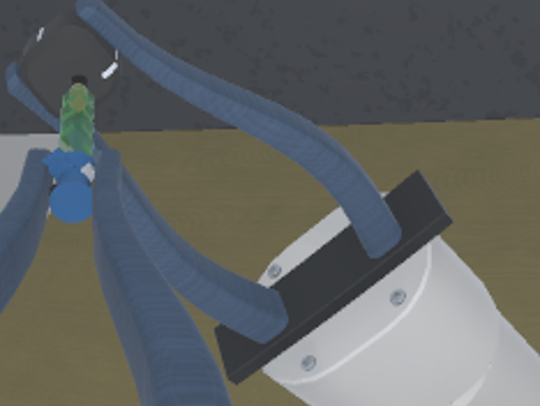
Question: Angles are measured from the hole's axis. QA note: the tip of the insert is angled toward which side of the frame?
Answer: Left

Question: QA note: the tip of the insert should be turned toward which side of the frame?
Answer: Right

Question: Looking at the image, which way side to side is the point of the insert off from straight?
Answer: Left

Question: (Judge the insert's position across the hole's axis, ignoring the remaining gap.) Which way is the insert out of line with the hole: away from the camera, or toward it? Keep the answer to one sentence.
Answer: It is out of line away from the camera.
